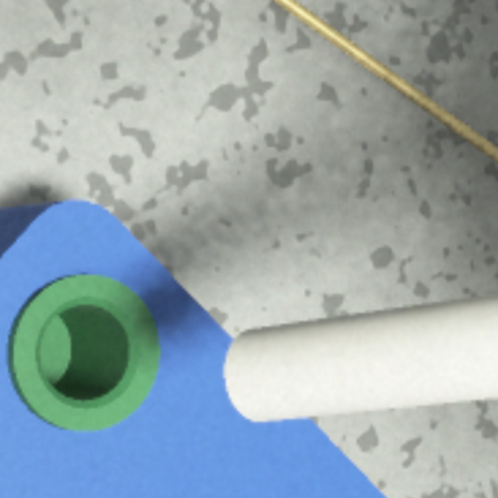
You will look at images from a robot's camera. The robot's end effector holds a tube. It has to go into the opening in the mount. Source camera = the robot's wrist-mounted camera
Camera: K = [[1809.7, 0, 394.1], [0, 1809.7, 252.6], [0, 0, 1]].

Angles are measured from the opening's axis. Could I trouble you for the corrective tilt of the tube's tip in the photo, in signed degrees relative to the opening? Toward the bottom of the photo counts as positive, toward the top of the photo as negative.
-8.3°
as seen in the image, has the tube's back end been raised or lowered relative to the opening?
it's been raised.
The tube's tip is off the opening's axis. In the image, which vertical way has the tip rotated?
Down
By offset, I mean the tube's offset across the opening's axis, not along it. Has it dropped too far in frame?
Yes
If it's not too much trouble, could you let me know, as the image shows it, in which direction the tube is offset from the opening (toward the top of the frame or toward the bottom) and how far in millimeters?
Toward the bottom of the frame, 1 mm
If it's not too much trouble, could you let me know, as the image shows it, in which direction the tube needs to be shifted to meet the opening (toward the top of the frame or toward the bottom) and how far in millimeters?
Toward the top of the frame, 1 mm
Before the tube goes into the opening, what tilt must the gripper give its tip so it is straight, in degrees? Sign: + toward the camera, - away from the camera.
-18.6°
